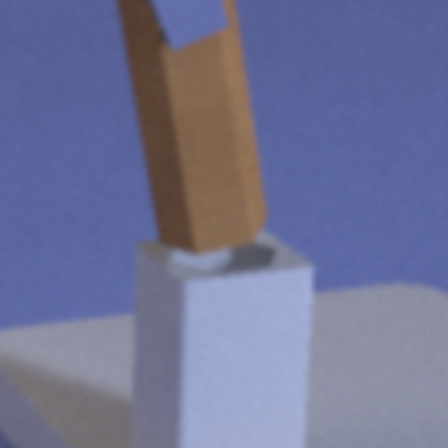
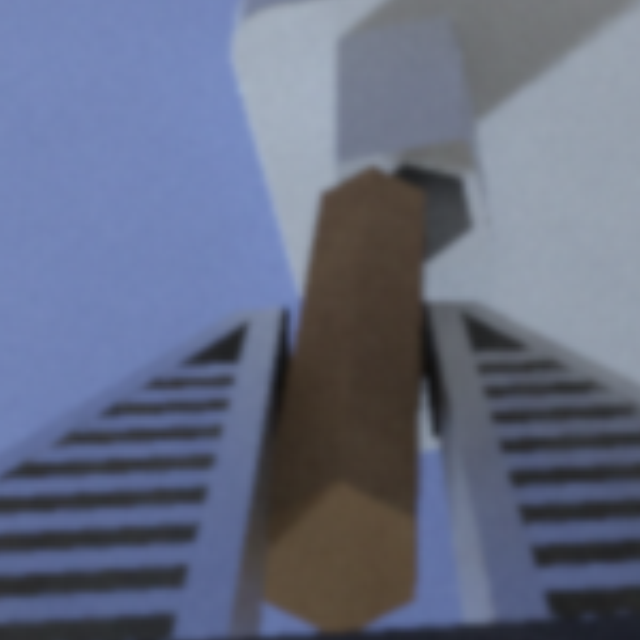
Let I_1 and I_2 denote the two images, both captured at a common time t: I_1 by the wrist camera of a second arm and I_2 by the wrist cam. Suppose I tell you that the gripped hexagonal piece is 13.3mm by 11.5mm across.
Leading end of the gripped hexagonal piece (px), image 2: x=373, y=220
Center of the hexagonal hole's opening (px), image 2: x=415, y=213
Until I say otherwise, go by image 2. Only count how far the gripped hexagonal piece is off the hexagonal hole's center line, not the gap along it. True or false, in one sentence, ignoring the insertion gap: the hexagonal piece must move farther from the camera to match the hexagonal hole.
True, it must move farther from the camera.
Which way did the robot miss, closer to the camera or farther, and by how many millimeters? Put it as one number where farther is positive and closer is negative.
-2.7 mm
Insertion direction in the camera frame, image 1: [-0.01, 0.93, 0.36]
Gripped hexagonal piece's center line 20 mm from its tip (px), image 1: x=187, y=72
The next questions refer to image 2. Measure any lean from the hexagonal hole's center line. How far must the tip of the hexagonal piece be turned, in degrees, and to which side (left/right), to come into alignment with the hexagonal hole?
3 degrees, left
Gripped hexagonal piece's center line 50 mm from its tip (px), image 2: x=347, y=477
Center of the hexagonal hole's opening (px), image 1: x=223, y=254
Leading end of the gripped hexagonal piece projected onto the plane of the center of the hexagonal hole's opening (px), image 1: x=212, y=268
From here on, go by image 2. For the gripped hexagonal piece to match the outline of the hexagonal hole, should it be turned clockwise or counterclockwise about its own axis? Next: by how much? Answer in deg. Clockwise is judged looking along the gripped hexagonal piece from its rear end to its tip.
Counterclockwise, 11°
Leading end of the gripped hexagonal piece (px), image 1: x=213, y=231
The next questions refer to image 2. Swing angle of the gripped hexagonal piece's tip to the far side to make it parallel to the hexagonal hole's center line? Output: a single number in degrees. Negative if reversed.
-12
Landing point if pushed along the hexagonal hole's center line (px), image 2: x=372, y=196
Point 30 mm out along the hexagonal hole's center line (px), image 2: x=429, y=395
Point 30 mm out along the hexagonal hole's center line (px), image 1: x=233, y=9
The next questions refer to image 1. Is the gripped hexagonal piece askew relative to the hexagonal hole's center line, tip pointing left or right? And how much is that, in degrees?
Right, 11°
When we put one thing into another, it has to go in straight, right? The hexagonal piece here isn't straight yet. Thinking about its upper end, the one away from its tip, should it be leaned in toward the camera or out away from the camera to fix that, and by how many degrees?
Out away from the camera, 6 degrees.
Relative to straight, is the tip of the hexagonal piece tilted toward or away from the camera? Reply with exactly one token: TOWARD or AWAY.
AWAY
